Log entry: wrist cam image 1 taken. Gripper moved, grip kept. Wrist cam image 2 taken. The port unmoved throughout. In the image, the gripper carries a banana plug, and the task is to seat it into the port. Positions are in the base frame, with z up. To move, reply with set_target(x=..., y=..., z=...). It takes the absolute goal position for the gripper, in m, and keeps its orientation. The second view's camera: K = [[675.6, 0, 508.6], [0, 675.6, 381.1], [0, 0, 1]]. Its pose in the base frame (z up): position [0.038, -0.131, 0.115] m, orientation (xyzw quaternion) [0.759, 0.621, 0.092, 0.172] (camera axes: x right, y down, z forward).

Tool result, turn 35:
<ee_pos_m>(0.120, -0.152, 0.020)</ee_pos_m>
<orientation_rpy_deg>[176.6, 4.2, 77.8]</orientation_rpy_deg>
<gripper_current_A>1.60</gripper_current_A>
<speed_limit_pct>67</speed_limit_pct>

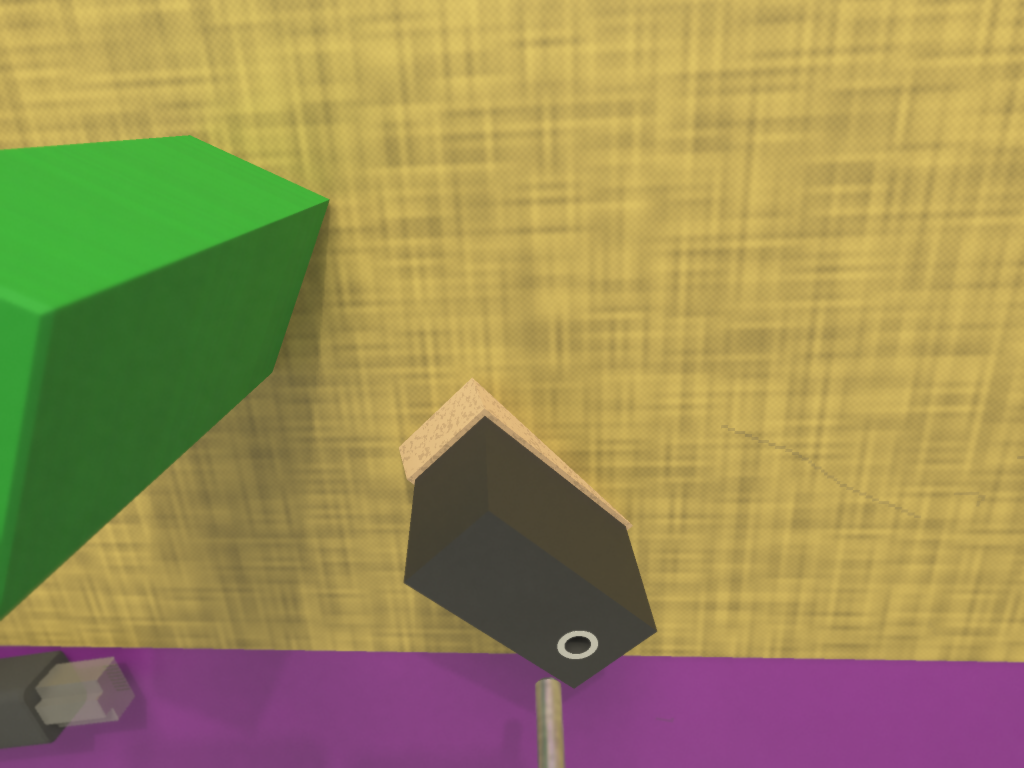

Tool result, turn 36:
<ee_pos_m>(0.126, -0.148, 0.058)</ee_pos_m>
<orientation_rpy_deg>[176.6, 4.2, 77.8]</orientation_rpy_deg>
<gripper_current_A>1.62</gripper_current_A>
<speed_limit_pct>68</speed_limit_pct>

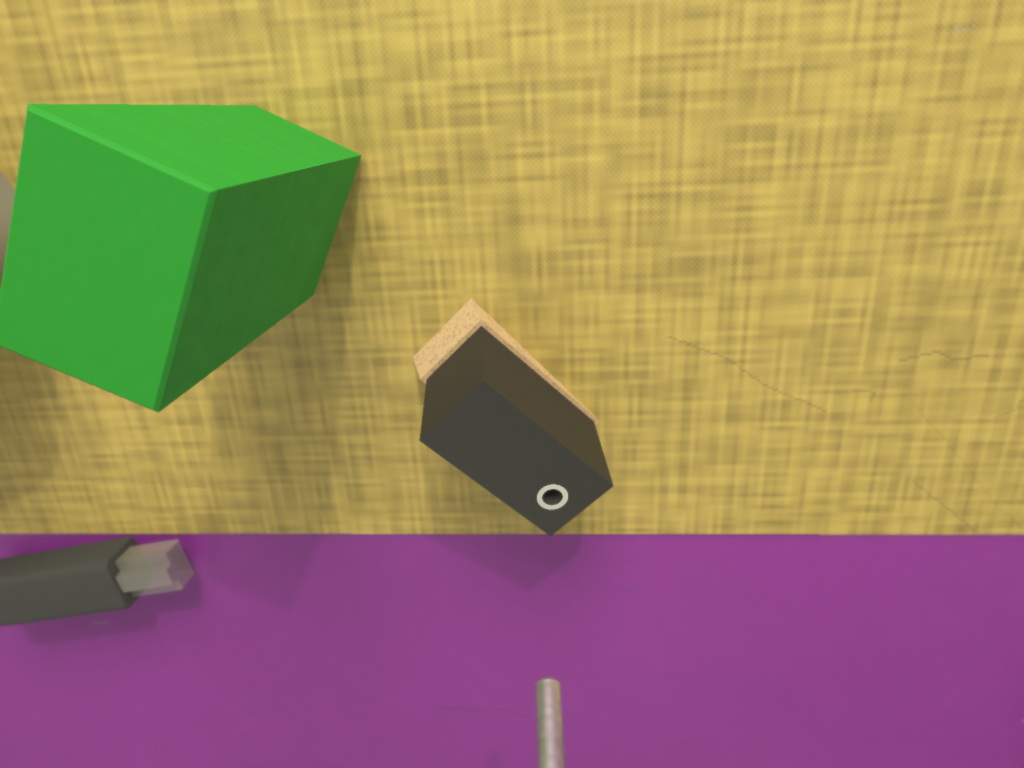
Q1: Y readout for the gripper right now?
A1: -0.148
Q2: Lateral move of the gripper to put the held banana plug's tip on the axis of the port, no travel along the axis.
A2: set_target(x=0.127, y=-0.143, z=0.057)
